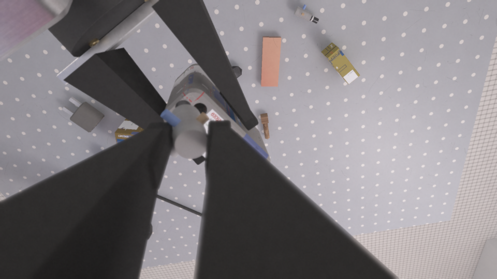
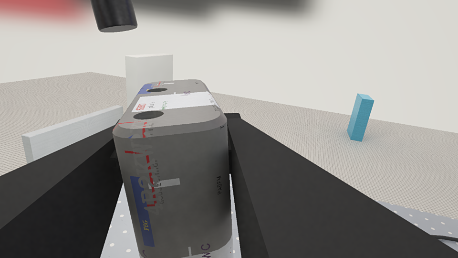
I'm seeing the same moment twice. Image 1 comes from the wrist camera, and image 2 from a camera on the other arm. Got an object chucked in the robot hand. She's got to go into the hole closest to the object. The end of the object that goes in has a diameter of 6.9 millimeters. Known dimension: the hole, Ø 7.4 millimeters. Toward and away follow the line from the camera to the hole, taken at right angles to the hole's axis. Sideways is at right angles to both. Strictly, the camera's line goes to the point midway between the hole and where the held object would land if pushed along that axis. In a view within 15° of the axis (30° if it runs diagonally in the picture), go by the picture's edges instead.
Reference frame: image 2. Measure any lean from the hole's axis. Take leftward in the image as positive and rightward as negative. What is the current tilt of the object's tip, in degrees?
-5°
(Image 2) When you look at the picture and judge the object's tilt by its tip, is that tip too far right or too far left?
The tip is too far right.
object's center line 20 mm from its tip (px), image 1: (187, 126)
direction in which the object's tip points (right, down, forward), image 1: [-0.29, -0.46, 0.84]
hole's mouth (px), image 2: (148, 114)
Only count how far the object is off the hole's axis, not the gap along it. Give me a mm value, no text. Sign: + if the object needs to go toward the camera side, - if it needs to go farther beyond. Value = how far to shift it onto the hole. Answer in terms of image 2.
-10.3
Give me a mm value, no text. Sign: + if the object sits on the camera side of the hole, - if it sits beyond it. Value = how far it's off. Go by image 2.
10.3
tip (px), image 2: (118, 29)
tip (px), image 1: (183, 107)
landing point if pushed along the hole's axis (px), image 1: (186, 93)
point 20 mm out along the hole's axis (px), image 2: (134, 29)
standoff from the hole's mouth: 19.7 mm
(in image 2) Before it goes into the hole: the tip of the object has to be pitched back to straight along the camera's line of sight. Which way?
Away from the lens
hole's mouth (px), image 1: (199, 109)
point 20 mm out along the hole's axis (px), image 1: (199, 125)
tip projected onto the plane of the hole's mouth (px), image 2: (137, 129)
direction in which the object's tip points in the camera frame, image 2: [0.16, 0.95, 0.27]
